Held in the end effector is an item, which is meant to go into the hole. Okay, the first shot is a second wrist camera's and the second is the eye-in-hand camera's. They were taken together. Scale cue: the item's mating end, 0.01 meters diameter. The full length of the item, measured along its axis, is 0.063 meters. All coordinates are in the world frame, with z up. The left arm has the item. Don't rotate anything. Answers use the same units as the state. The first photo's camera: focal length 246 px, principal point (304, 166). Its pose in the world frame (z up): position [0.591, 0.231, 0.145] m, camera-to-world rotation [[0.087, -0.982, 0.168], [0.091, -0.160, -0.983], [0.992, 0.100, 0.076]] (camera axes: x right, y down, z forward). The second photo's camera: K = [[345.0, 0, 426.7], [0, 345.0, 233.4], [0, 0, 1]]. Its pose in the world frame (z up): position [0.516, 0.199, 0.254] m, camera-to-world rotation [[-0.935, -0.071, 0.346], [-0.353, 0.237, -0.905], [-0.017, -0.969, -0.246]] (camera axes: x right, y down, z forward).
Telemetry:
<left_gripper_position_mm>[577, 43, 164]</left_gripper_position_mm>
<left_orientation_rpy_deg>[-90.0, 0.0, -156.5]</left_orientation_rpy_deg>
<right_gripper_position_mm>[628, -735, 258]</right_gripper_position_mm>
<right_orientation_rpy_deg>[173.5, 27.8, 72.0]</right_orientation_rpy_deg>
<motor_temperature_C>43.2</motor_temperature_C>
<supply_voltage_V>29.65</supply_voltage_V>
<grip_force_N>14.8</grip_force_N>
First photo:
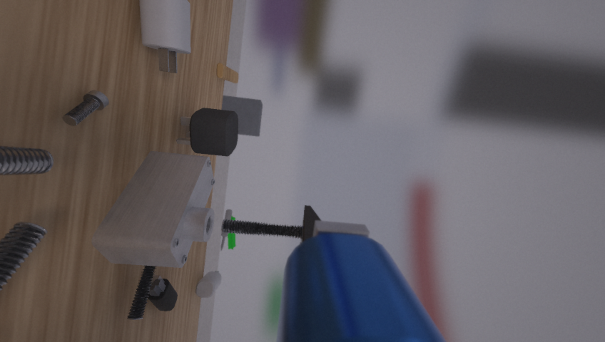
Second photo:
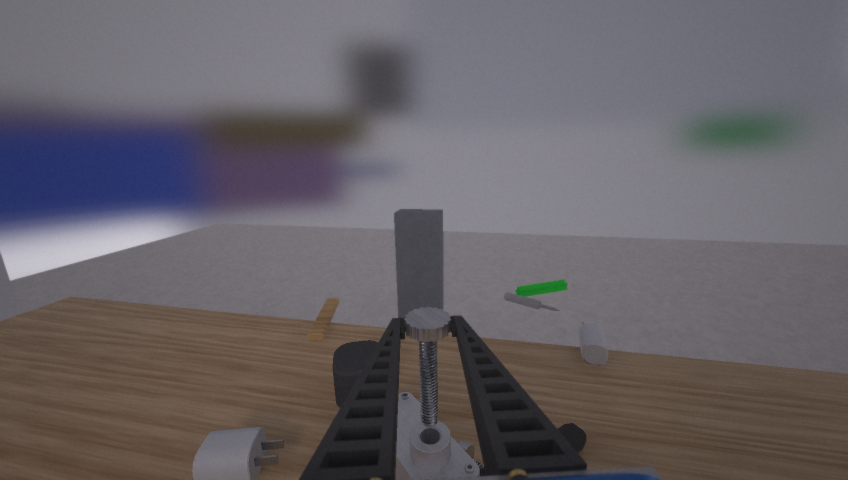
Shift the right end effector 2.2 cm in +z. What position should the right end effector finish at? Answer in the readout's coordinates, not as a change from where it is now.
[628, -735, 280]
